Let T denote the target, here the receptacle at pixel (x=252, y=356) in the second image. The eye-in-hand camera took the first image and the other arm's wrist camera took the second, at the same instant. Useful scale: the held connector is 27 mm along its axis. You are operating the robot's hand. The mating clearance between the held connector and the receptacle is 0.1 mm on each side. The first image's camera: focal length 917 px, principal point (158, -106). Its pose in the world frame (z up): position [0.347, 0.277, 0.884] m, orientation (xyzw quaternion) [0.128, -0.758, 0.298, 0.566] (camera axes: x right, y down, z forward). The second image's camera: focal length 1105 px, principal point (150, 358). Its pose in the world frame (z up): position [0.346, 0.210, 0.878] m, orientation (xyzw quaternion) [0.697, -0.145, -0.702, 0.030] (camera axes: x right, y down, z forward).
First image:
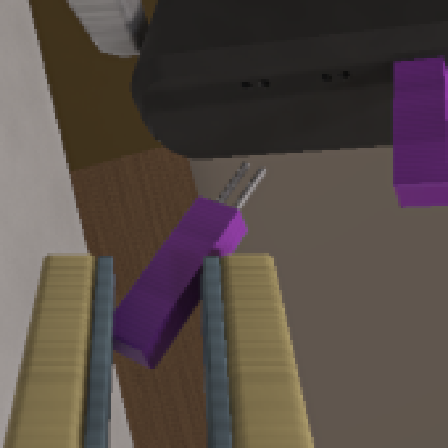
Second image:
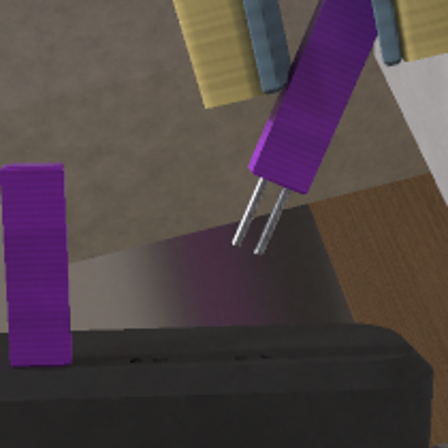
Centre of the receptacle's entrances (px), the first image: (255, 84)
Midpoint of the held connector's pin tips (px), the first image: (254, 167)
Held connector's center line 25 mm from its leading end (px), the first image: (139, 331)
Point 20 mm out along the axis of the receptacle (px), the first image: (233, 206)
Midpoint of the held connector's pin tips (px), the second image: (247, 249)
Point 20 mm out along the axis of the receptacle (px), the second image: (254, 160)
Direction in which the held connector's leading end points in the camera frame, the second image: [-0.37, 0.89, 0.27]
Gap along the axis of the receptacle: 10 mm
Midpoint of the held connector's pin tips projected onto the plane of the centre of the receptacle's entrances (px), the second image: (246, 346)
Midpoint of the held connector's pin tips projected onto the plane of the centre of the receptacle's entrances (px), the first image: (264, 107)

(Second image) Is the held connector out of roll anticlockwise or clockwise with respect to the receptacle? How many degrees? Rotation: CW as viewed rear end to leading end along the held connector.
Unclear from this view: somewhere between 26° clockwise and 4° anticlockwise. A closer look or another angle would help.

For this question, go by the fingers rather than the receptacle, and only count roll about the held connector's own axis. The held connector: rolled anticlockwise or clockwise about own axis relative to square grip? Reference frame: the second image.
Anticlockwise

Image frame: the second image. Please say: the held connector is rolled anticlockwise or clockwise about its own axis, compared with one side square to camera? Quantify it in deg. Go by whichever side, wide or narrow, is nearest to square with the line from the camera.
Unclear from this view: somewhere between 5° clockwise and 24° anticlockwise. I'd look again from closer, or from another side.

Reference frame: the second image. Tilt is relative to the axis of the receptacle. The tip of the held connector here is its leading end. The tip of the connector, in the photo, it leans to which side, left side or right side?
left

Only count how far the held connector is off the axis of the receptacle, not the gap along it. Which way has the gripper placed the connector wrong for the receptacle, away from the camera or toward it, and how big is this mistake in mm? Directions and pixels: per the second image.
Away from the camera, 4 mm.
